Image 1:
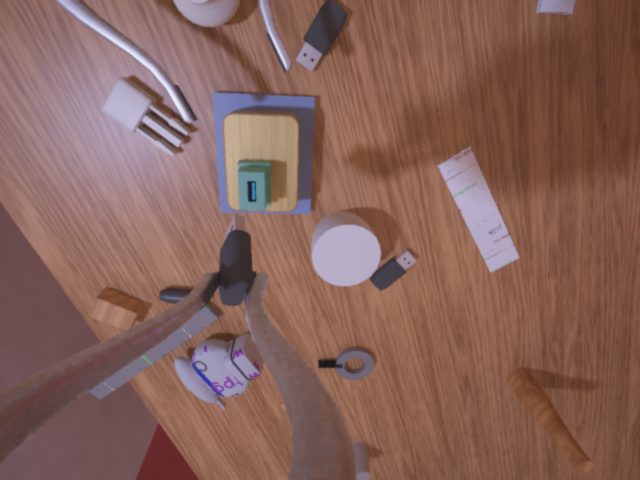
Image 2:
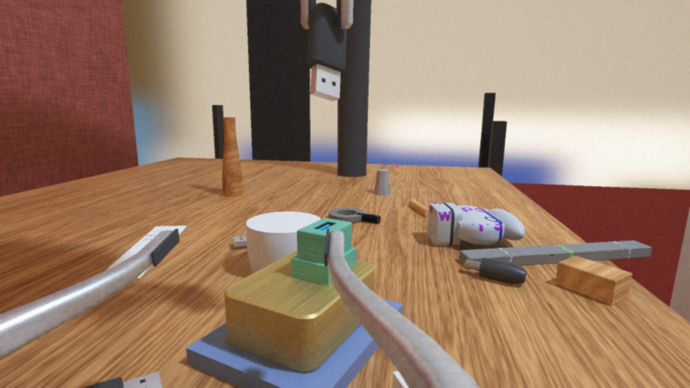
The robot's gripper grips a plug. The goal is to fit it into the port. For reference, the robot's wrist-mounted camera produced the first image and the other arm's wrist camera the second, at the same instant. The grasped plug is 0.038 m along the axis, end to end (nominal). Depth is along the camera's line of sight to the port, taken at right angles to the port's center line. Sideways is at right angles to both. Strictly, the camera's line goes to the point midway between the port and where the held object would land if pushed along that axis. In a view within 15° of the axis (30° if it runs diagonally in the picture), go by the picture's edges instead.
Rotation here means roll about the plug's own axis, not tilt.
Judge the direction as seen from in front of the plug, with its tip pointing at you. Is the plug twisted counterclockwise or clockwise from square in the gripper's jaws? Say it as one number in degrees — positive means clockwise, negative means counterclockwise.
-29
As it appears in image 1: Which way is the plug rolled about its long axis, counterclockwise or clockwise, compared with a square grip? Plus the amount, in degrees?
clockwise, 29°
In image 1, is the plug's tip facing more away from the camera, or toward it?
away
